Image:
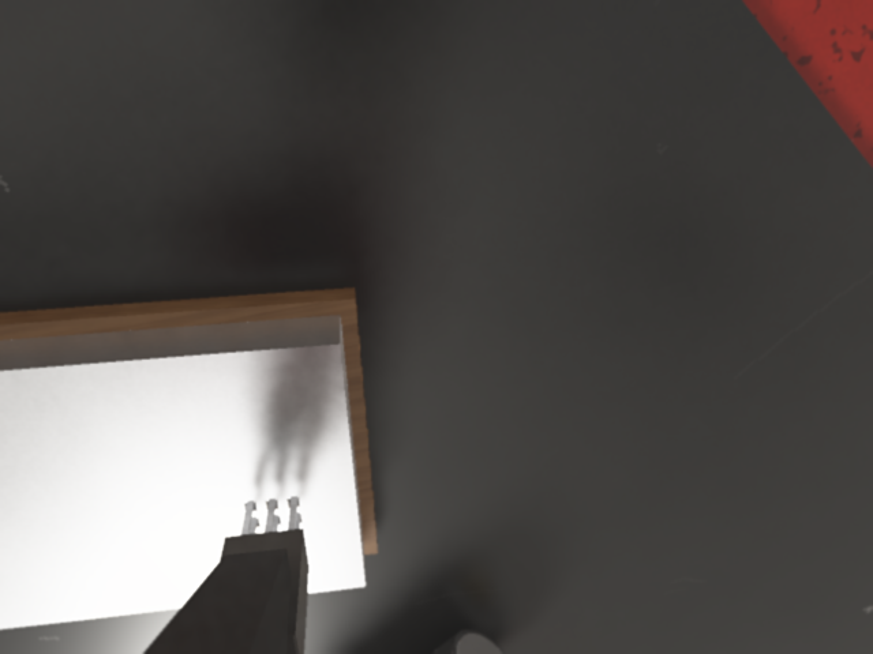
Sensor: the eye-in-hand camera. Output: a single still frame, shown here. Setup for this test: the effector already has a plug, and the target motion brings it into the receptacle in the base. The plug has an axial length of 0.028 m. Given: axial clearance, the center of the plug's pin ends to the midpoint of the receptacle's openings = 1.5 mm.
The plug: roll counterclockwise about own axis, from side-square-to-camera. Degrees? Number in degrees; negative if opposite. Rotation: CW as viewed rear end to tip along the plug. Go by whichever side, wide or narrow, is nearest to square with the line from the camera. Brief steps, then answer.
Across its tip, its midline runs from (248, 511) to (299, 506)
Square to the camera, that would run from (248, 506) to (299, 510)
So it's rolled about 14° counterclockwise
Answer: 14

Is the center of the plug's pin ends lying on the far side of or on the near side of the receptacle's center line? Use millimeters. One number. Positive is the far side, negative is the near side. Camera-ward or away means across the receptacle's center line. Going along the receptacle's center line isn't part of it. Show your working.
Tip at (274, 508), receptacle at (273, 513)
Gap along the axis ≈ 1.5 mm
Pushed straight in, it lands at (275, 502)
Its miss has a component of 10.9 px to the near side
Scale that way ≈ 4.67 px/mm
Offset = 10.9 / 4.67 = 2.3 mm
Answer: -2.3
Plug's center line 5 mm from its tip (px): (271, 531)
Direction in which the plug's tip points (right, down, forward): [-0.12, -0.45, 0.88]
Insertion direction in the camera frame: [-0.12, -0.45, 0.89]
